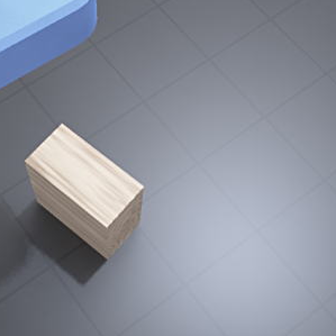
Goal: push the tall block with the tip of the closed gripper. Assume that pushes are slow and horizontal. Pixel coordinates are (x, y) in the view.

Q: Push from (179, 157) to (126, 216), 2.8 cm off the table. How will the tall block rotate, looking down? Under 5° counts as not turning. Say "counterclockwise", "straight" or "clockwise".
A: clockwise
